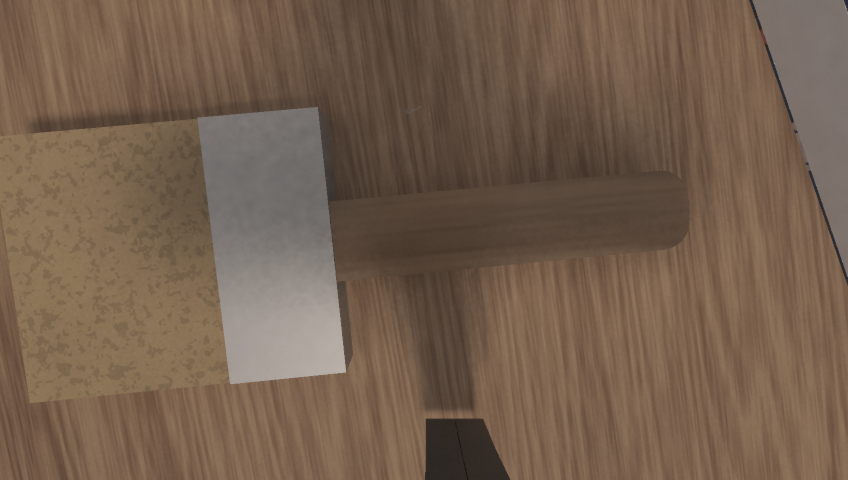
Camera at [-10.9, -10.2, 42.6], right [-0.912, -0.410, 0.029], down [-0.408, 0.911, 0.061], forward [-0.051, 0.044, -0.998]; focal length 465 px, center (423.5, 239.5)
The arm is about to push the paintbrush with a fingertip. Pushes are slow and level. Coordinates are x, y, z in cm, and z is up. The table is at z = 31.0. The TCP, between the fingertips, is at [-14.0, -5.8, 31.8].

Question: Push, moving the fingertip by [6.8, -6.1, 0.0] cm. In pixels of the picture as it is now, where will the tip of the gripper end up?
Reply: [293, 73]

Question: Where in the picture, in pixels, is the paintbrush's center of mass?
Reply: [290, 244]

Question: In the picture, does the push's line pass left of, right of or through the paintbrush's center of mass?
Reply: Right of it

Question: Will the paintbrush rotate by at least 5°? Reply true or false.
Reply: true
